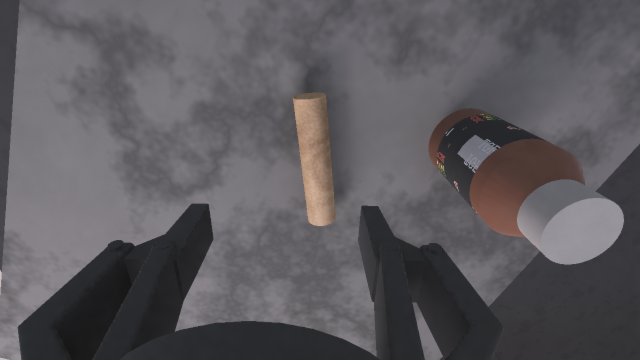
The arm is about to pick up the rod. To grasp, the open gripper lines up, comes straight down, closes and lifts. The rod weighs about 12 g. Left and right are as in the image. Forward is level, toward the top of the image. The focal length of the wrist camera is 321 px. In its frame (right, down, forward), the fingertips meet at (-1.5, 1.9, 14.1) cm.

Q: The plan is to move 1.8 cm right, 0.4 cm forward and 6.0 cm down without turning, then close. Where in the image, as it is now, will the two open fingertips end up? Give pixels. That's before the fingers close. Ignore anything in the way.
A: (268, 161) and (375, 163)

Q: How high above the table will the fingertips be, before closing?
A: 0.8 cm

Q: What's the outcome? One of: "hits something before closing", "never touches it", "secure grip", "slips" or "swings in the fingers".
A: secure grip

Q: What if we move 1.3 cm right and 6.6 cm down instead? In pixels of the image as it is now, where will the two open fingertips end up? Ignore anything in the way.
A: (261, 163) and (365, 165)

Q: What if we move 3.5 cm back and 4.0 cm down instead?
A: (238, 234) and (347, 235)

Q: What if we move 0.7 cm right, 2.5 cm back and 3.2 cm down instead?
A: (245, 228) and (360, 230)

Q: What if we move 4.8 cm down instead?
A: (234, 176) and (348, 178)
